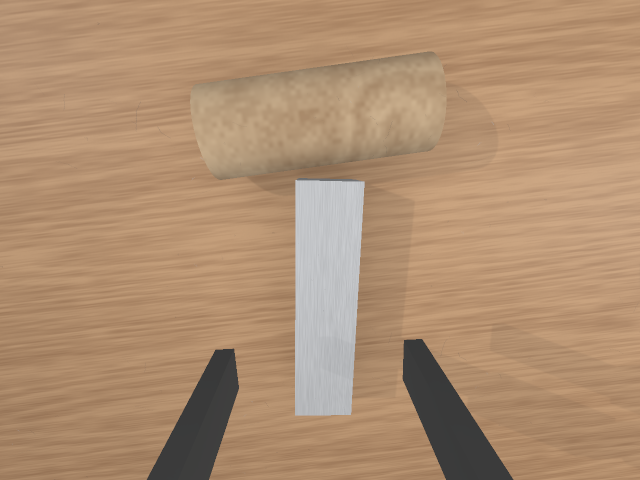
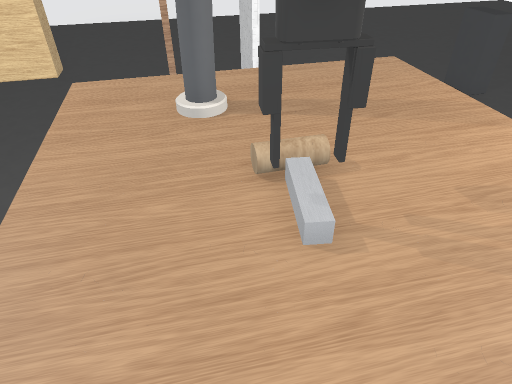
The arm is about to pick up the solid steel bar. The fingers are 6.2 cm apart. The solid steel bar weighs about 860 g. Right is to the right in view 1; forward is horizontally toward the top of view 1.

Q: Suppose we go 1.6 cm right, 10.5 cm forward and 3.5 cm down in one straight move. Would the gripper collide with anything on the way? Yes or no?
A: Yes
